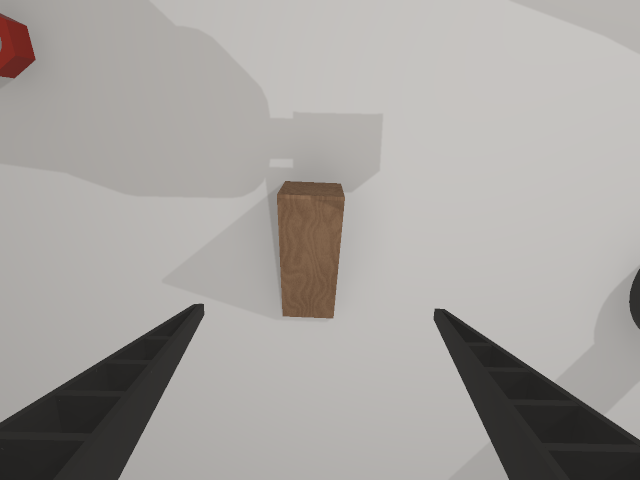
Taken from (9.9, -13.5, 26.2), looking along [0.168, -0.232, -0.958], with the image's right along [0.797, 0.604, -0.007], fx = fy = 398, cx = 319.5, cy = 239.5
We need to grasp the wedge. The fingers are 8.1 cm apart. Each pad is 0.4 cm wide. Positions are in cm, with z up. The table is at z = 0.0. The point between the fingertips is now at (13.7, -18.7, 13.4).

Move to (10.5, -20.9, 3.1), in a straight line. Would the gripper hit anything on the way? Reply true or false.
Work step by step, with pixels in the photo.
Path of the gripper's tip: (319, 311) to (256, 229)
Height above the table: 13.4 cm to 3.1 cm
After 10.2 cm, a finger hits the wedge at (332, 231).
Answer: true

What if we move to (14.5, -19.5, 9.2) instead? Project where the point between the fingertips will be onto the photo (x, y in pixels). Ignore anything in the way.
(323, 291)

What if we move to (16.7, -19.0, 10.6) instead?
(370, 325)

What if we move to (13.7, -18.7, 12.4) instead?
(319, 298)

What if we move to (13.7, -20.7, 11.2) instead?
(290, 320)

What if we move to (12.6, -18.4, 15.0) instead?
(296, 310)

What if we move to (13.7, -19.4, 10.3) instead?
(310, 289)

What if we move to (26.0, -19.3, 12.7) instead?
(541, 473)

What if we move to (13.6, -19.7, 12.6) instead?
(300, 319)
